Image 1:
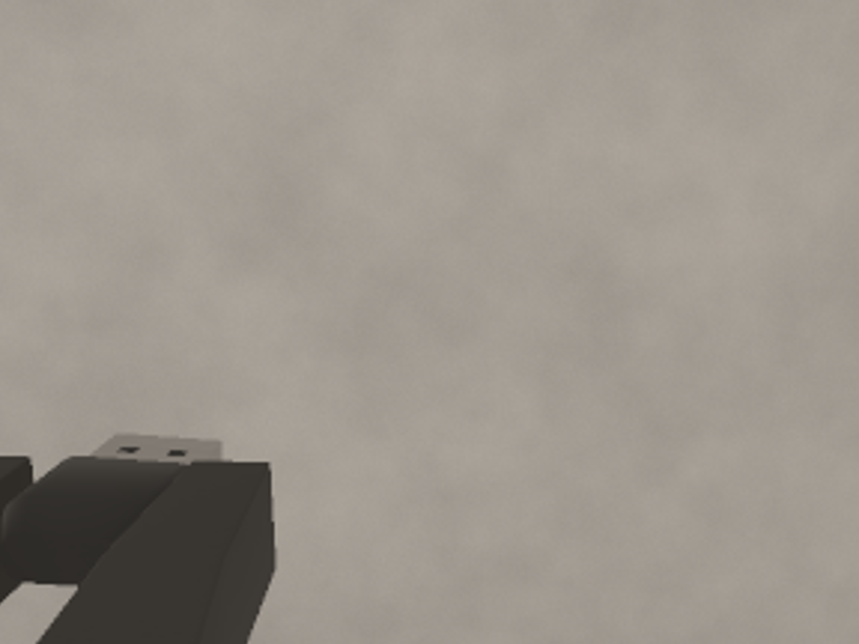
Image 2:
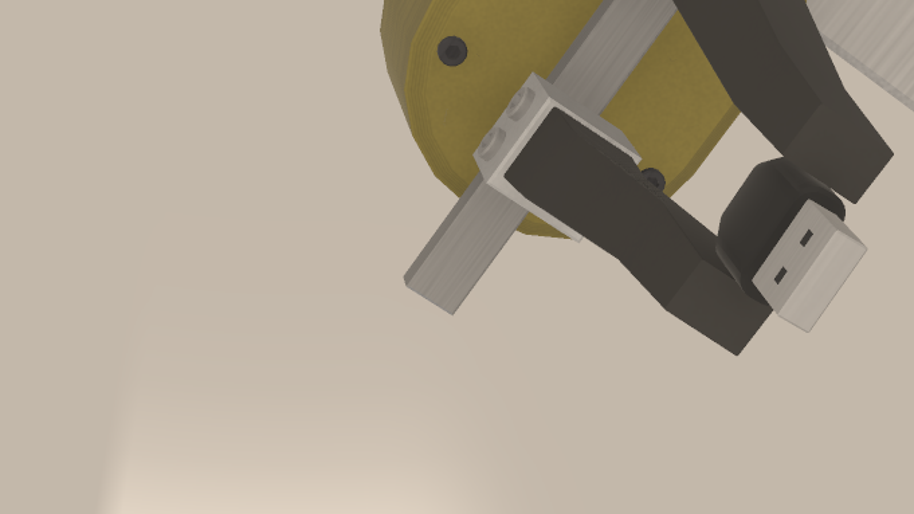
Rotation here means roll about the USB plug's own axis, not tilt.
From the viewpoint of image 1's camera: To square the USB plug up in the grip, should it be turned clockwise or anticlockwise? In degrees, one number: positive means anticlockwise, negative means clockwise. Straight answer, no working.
+3
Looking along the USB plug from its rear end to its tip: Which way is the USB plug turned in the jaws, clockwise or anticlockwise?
clockwise
